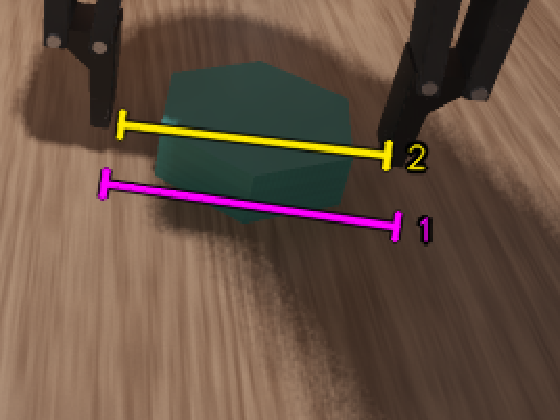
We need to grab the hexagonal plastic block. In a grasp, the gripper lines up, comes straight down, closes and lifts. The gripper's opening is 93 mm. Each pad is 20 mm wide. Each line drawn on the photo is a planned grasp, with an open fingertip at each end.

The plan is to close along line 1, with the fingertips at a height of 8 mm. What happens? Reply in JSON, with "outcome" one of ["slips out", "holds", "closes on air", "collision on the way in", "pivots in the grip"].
{"outcome": "slips out"}
